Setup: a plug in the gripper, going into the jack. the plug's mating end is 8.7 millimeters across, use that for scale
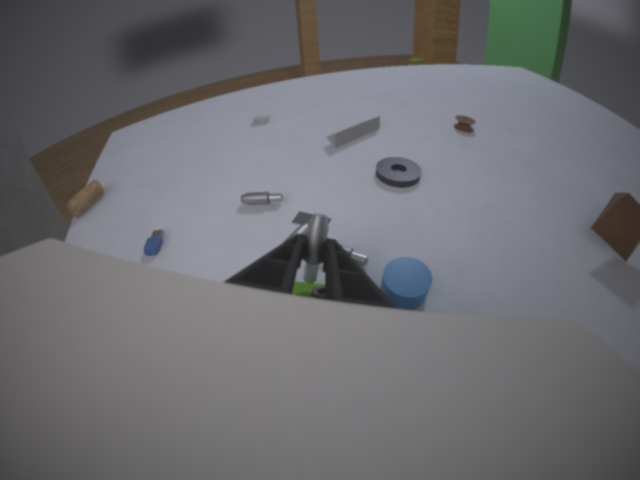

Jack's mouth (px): (323, 291)
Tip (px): (309, 281)
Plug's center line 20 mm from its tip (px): (314, 250)
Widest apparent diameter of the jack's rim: 14 px
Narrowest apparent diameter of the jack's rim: 6 px
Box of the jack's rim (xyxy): [316, 288, 331, 294]
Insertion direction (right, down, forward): [-0.03, 0.97, 0.24]
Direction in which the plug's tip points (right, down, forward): [-0.16, 0.96, 0.21]
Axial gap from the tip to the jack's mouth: 6.4 mm
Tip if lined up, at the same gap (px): (324, 281)
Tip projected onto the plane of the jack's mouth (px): (309, 290)

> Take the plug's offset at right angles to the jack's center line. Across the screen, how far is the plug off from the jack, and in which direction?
9.3 mm to the left

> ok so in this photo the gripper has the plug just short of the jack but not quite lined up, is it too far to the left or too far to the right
too far to the left

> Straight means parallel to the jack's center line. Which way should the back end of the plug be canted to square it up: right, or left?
It should be canted left.

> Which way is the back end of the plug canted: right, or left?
It's canted right.

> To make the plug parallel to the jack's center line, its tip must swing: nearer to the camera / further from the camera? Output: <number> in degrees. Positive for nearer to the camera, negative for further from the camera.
-1
